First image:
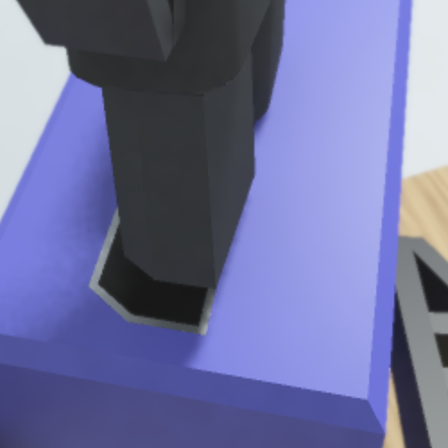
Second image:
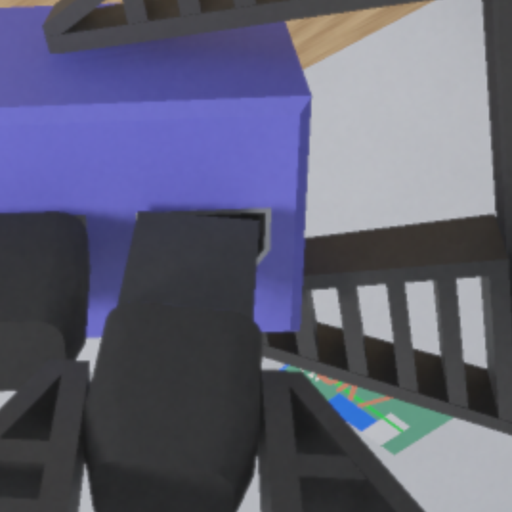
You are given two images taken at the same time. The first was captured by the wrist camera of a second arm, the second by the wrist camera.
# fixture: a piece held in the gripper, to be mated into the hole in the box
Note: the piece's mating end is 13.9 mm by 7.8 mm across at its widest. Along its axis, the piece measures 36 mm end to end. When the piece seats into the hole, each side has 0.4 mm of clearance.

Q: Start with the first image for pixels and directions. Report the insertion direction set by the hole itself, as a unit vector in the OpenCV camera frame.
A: [0.03, 0.75, 0.66]
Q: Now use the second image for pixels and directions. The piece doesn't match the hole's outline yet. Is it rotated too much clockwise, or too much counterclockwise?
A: It's rotated too much clockwise.
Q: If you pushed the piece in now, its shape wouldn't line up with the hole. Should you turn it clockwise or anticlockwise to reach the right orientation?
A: Turn it anticlockwise.
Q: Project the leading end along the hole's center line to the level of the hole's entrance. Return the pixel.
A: (196, 231)
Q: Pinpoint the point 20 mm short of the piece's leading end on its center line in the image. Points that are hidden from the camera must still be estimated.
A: (180, 364)
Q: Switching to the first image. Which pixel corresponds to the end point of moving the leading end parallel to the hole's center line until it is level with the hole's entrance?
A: (190, 238)
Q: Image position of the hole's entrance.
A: (165, 242)
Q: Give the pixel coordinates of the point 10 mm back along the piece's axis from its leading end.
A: (181, 120)
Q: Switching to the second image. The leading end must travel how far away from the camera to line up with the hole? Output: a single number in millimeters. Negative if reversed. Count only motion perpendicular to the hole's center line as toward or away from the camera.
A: 1.9
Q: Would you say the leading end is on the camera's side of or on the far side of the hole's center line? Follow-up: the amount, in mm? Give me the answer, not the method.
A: 1.9 mm to the camera's side
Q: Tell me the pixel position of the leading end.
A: (197, 240)
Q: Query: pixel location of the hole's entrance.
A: (203, 244)
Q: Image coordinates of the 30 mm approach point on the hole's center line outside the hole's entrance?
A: (224, 426)
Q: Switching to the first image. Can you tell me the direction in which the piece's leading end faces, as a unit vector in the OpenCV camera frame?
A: [0.07, 0.85, 0.53]
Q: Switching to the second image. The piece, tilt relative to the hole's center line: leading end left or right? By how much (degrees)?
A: 8.6° right
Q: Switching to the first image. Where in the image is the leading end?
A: (189, 223)
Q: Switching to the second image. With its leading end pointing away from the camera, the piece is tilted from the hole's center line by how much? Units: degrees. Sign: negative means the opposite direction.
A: -3.6
